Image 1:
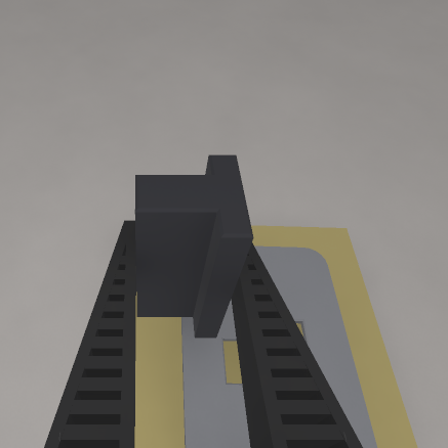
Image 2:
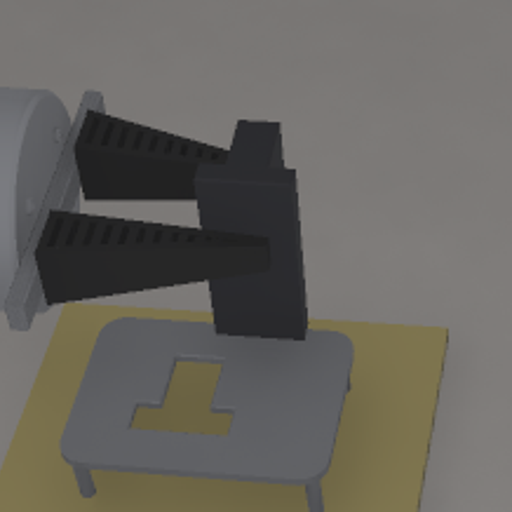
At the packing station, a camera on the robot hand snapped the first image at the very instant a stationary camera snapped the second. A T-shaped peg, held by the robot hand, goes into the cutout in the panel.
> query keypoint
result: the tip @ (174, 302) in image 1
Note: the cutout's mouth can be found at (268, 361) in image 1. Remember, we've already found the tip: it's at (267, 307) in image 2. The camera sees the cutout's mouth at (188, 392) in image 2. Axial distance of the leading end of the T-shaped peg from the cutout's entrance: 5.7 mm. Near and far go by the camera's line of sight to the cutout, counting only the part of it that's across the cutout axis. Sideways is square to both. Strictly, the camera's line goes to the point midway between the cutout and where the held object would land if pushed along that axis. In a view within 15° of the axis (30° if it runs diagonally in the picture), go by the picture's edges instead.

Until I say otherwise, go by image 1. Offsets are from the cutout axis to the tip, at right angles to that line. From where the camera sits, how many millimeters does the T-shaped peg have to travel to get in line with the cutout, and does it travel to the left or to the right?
40.3 mm, to the right

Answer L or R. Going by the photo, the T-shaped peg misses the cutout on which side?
L

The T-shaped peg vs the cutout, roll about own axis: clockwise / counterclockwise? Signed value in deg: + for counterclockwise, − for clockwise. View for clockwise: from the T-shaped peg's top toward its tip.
2

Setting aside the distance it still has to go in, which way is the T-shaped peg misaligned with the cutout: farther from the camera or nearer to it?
Farther

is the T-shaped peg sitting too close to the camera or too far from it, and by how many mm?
too far from the camera, 1.6 mm

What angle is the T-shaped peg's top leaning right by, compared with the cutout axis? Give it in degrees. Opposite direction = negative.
-1

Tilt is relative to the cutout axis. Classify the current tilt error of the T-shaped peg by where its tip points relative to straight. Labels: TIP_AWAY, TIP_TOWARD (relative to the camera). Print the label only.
TIP_TOWARD
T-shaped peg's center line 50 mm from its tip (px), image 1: (184, 227)
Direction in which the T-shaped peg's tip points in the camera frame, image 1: [0.00, 0.63, 0.77]
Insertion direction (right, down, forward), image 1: [-0.01, 0.60, 0.80]
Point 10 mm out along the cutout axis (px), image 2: (183, 371)
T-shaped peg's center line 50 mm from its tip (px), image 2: (255, 192)
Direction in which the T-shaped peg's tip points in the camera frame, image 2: [0.01, 0.65, 0.76]
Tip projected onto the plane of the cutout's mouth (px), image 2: (269, 319)
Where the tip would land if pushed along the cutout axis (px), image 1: (173, 307)
